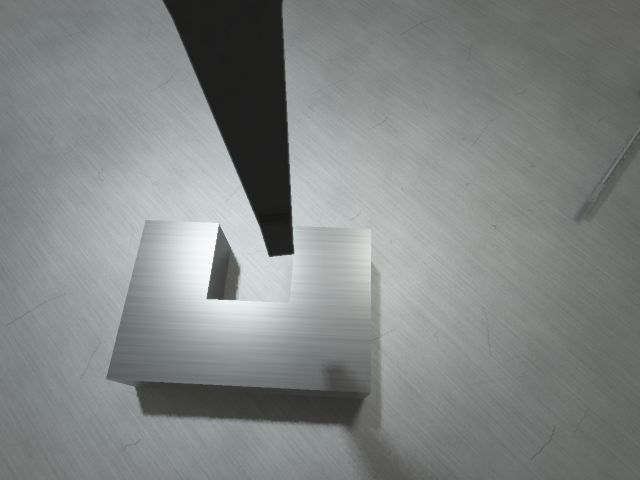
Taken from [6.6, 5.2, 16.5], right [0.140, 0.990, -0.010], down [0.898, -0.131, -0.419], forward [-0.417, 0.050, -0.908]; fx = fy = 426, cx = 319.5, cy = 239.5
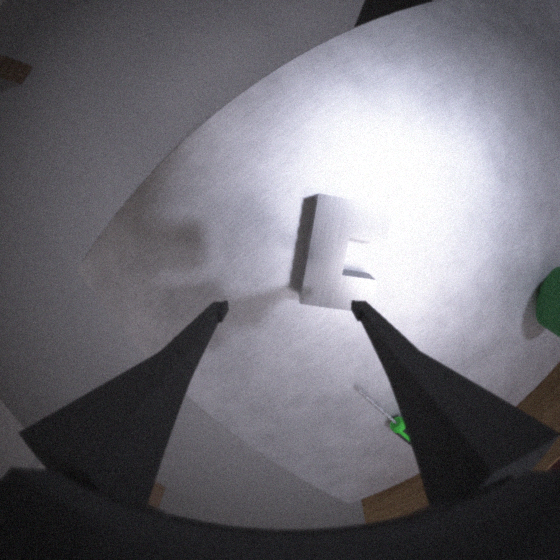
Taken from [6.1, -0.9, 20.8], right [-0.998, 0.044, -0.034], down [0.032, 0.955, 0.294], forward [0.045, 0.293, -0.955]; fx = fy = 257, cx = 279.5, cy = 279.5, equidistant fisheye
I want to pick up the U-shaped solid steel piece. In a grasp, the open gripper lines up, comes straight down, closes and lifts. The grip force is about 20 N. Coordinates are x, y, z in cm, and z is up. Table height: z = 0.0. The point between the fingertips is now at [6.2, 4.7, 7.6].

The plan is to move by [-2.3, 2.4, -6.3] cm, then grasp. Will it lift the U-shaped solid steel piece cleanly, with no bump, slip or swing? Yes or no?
No

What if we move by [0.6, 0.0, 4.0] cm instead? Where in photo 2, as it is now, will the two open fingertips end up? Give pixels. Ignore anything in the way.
[195, 340] and [356, 341]

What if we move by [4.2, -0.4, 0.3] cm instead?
[160, 301] and [275, 303]

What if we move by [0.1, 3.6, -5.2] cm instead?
[246, 321] and [333, 321]
